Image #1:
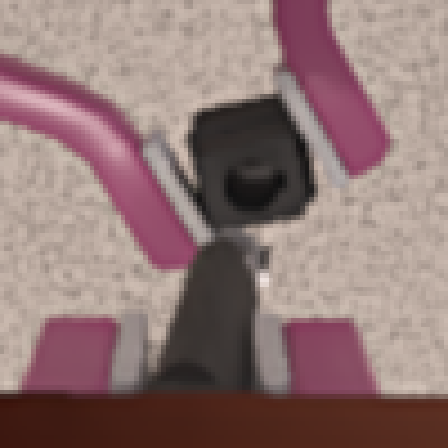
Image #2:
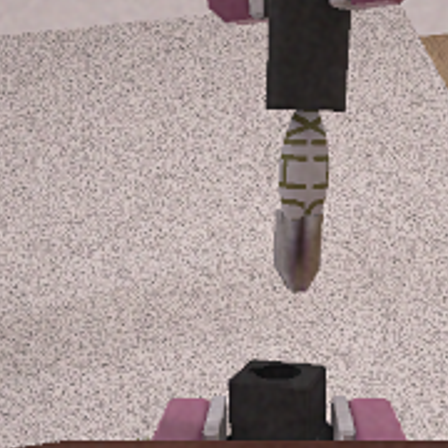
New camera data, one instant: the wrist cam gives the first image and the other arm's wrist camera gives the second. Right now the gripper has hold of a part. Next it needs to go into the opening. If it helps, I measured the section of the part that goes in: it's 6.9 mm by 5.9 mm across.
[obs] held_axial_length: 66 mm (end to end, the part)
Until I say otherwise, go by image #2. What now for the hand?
Swing the part's back end 3° to the left, pivoting on its leading end. Twist it 13° anticlockwise, as seen from its back end. Move the part 3.1 mm to the left and 2.7 mm nearer to the camera. Then push it straight in.
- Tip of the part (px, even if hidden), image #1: (237, 243)
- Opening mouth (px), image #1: (251, 186)
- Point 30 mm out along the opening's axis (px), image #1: (248, 260)
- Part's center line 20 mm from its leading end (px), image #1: (223, 305)
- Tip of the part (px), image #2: (298, 290)
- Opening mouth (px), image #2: (278, 371)
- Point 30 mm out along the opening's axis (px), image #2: (274, 158)
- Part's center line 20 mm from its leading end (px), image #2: (305, 147)
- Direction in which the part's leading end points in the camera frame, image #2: [-0.04, 0.95, 0.30]
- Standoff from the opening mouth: 11.3 mm
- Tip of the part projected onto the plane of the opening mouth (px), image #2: (299, 365)
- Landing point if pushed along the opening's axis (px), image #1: (239, 217)
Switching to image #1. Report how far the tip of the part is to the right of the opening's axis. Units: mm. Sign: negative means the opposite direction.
-1.4
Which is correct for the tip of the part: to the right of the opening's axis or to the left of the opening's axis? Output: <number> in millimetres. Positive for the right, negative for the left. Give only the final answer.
-1.4
